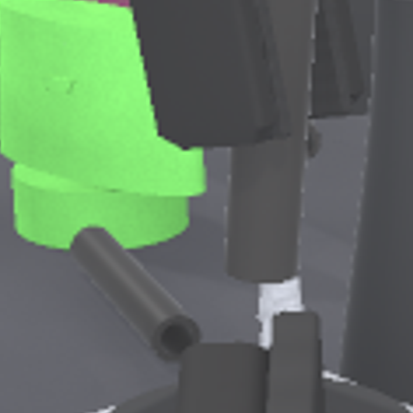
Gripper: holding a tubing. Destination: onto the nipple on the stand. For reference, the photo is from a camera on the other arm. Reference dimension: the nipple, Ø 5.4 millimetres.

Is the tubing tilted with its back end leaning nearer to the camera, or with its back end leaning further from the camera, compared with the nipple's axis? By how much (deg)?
1° further
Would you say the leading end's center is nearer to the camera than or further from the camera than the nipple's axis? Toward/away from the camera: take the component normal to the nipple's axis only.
nearer
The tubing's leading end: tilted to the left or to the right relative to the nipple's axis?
left
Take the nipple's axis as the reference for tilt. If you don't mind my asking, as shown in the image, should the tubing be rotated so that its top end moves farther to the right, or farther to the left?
Its top end should move 5° farther to the left.
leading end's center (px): x=260, y=273
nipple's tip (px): x=280, y=276
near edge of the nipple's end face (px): x=280, y=282
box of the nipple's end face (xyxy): [262, 270, 297, 282]
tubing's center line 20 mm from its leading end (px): x=270, y=105
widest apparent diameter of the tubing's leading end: 75 px
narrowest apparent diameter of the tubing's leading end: 23 px
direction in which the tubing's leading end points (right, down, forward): [-0.10, 0.93, 0.35]
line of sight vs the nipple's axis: 71°
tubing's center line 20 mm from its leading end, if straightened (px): x=256, y=106
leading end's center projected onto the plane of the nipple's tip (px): x=260, y=284
